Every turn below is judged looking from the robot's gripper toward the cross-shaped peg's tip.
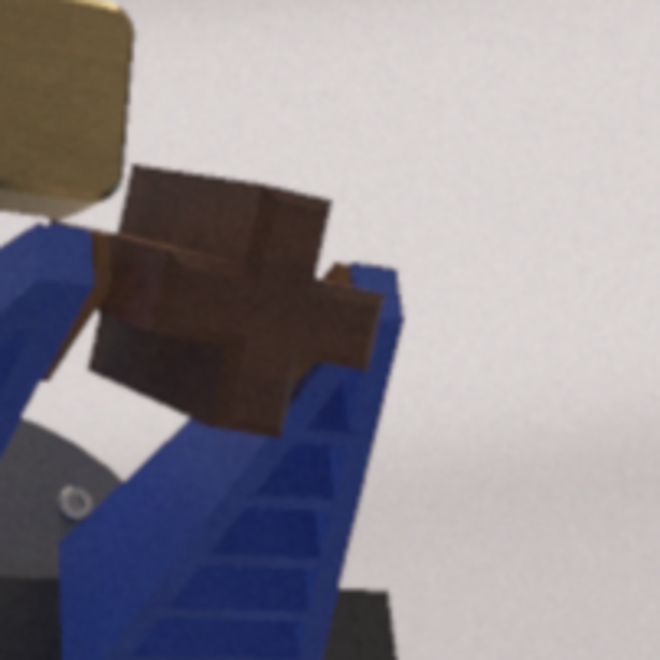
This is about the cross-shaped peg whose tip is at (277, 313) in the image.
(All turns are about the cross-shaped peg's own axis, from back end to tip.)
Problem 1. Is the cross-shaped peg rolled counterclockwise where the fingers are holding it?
Yes

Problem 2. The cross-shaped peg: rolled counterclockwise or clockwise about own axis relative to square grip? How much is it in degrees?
Counterclockwise, 5 deg

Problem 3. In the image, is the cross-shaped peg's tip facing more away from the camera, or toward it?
Toward
